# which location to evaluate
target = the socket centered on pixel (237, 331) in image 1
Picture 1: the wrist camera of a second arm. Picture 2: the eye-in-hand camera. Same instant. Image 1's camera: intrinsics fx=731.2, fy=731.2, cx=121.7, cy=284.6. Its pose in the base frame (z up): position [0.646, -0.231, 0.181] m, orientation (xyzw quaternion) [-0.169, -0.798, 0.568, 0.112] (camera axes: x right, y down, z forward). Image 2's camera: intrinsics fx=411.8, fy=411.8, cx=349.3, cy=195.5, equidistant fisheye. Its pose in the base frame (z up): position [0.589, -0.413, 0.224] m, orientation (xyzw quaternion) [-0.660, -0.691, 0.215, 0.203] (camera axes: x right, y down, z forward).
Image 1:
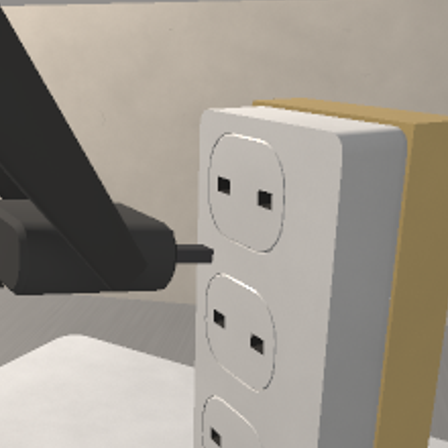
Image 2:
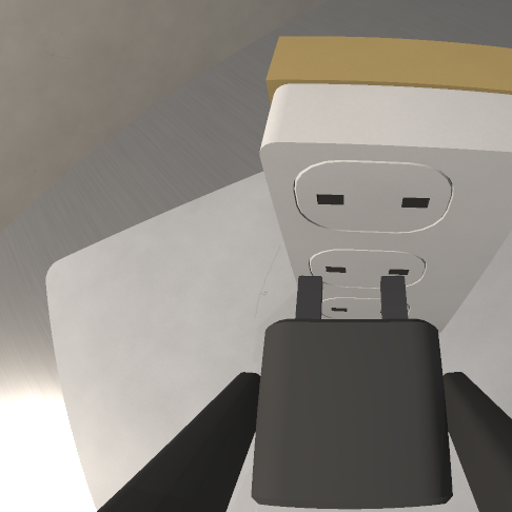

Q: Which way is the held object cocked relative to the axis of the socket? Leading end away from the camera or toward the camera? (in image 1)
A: away
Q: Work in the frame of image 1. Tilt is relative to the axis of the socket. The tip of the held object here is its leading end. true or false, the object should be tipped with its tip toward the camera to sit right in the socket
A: true
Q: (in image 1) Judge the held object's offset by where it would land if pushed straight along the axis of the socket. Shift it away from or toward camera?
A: Away
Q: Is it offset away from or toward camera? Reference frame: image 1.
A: Toward
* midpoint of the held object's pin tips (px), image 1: [188, 243]
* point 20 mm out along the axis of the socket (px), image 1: [180, 342]
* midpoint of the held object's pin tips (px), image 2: [351, 278]
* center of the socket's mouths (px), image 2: [367, 271]
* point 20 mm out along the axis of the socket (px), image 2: [365, 325]
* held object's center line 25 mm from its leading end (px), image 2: [351, 366]
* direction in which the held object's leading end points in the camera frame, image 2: [0.00, -0.74, 0.67]
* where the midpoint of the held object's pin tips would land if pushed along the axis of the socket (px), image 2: [353, 229]
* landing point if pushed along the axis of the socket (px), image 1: [232, 237]
